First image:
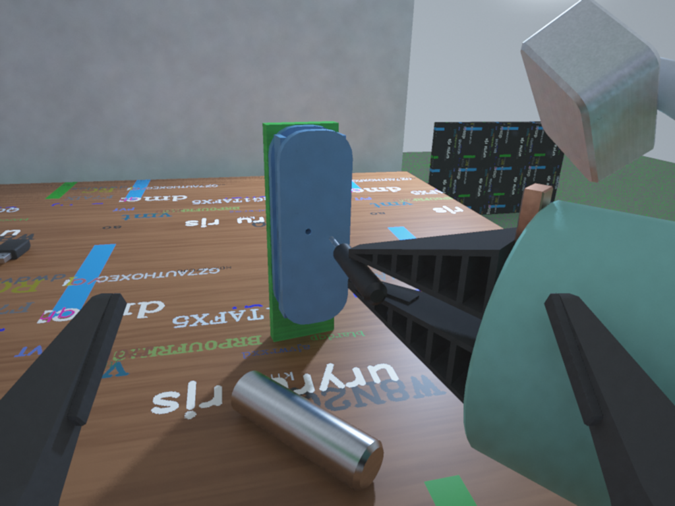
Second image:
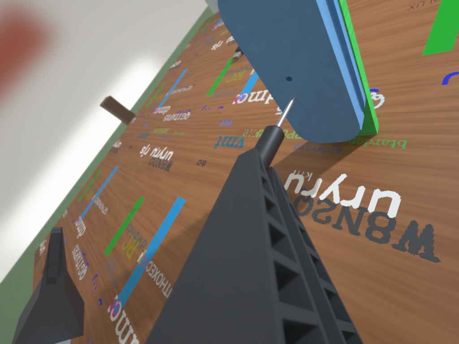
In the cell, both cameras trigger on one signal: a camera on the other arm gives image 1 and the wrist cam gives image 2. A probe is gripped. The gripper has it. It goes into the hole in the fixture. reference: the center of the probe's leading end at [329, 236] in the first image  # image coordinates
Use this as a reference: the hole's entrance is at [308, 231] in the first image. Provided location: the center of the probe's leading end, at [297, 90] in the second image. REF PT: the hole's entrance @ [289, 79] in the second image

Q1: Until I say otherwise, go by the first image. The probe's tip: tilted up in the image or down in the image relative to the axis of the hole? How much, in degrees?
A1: Down, 2 degrees
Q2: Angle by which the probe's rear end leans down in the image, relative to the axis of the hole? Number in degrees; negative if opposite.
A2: -2
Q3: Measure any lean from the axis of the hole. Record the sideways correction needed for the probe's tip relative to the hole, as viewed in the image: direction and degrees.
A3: Left, 7°
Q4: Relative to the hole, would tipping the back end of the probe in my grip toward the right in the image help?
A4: Yes
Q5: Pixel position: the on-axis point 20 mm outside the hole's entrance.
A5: [321, 245]
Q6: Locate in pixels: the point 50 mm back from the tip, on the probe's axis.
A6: [359, 273]
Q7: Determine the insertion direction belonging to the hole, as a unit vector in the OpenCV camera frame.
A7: [-0.38, -0.36, 0.85]
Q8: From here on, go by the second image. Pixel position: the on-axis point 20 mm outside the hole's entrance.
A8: [277, 109]
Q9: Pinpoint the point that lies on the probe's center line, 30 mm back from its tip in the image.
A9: [270, 141]
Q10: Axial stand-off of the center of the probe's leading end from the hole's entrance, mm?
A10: 10.3 mm
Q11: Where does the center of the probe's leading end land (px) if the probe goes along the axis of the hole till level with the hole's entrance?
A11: [303, 74]
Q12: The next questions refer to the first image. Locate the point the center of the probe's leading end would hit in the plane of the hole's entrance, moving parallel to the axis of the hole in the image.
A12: [322, 229]
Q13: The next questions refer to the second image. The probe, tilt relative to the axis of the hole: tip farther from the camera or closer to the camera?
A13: Closer
